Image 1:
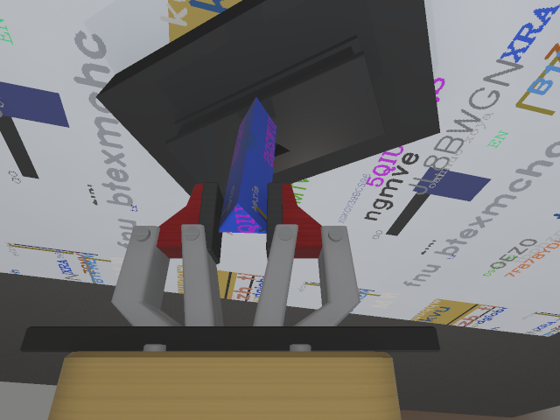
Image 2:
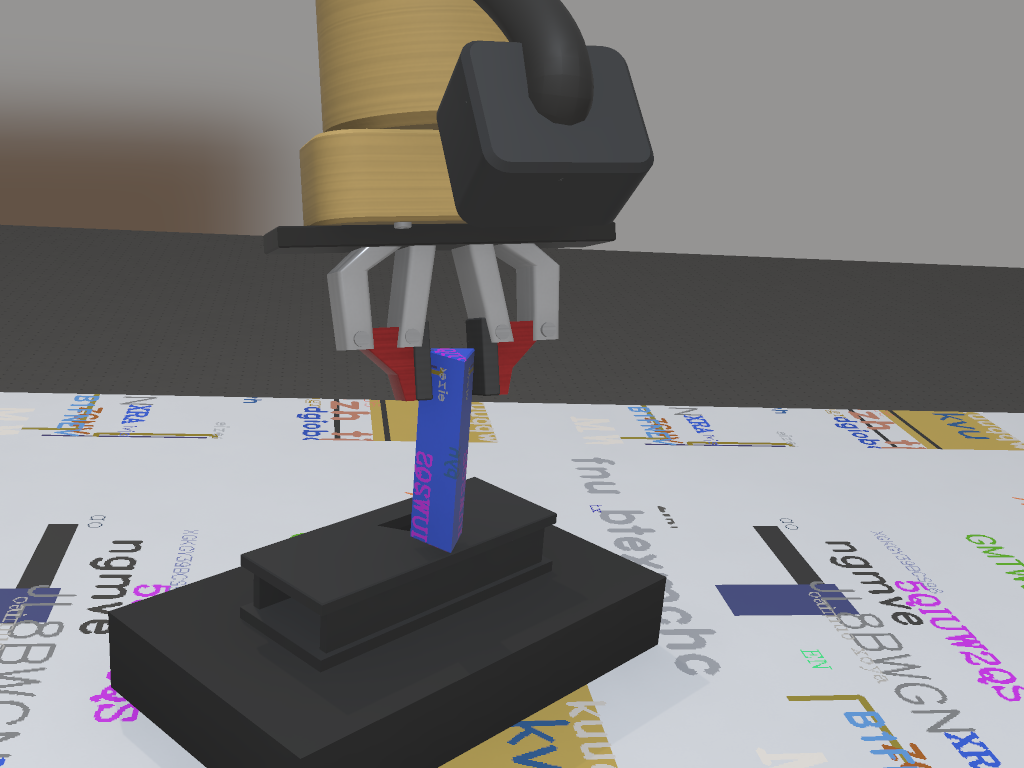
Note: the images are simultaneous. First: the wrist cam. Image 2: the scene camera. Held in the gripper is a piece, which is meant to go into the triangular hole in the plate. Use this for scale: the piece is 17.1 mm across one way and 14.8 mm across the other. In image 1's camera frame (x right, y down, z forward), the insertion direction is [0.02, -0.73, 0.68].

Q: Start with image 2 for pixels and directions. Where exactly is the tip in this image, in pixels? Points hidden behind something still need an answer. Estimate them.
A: (441, 541)
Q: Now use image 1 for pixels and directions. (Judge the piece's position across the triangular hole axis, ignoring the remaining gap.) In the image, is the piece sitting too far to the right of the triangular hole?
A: No
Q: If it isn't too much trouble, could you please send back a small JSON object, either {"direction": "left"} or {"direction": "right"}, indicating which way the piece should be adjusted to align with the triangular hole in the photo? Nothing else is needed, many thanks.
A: {"direction": "right"}
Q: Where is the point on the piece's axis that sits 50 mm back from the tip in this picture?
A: (244, 199)
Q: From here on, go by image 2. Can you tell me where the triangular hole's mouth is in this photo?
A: (408, 523)
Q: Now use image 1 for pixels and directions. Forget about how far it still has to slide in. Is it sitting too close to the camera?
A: Yes
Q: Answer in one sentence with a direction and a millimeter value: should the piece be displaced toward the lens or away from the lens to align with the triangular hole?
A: It should be displaced 19.0 mm away from the lens.
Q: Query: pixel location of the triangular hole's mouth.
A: (269, 149)
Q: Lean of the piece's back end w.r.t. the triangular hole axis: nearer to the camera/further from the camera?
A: further
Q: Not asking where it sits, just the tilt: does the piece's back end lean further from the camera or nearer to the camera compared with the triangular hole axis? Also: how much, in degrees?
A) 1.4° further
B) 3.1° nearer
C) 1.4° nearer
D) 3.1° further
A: D
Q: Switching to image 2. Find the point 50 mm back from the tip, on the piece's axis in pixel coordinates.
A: (451, 387)
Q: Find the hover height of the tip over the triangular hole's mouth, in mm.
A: 2.4 mm
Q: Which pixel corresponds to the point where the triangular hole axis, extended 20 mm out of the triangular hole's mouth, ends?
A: (411, 466)
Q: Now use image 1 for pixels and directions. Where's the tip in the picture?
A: (257, 116)
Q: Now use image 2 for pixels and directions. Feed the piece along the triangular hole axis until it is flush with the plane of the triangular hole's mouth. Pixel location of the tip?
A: (440, 548)
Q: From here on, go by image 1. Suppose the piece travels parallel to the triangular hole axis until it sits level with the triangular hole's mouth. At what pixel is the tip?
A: (257, 113)
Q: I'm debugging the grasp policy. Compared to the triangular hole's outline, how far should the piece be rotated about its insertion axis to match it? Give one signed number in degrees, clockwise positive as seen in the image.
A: -25.6°
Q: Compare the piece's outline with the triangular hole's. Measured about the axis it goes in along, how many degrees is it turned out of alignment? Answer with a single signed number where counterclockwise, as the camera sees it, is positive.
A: -25.6 degrees
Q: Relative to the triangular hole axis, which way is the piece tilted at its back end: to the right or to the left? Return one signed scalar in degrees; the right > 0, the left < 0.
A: -1.2
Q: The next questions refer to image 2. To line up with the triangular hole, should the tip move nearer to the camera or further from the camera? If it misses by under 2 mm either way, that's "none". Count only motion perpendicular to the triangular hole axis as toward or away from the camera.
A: further
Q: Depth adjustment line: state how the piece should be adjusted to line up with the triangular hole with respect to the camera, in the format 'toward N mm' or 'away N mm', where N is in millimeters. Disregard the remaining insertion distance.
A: away 17.2 mm
